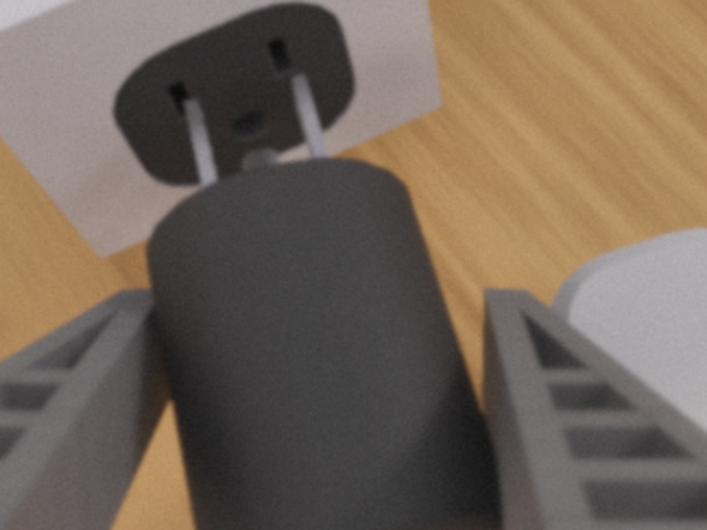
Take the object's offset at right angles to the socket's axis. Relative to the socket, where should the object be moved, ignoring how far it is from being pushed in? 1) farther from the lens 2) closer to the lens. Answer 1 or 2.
2
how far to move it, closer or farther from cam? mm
closer, 1 mm
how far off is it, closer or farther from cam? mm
farther, 1 mm
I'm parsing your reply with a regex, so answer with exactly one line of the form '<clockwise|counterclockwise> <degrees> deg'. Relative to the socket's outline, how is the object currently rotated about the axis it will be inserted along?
clockwise 6 deg
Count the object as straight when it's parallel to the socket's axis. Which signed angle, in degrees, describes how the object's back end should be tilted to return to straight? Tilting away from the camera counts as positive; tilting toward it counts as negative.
+6°
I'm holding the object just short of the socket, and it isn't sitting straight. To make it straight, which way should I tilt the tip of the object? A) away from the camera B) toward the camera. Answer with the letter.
B
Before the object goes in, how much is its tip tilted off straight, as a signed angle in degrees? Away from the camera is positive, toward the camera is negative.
+6°
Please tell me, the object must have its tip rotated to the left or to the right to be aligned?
To the left.
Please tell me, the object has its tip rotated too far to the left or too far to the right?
Too far to the right.
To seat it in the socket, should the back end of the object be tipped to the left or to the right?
right
